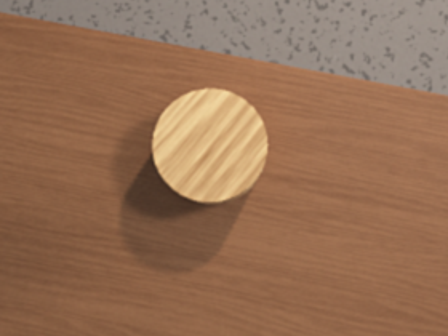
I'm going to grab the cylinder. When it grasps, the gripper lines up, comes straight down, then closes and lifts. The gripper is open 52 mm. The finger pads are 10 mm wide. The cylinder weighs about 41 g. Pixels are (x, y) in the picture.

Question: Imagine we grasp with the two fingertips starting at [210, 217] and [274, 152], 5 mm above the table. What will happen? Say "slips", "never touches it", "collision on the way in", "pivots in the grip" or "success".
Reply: slips
